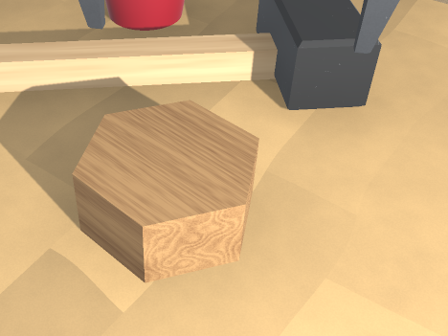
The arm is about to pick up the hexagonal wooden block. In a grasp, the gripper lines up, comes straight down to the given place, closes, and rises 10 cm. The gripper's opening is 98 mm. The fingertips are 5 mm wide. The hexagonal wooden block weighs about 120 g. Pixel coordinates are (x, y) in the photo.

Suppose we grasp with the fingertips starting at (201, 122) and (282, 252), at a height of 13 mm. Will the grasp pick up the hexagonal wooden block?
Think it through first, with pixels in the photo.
Way in: clear.
The fingers overlap it by 24 mm from their tips.
They meet a corner or a slope.
That's too steep for friction to hold.
Answer: No
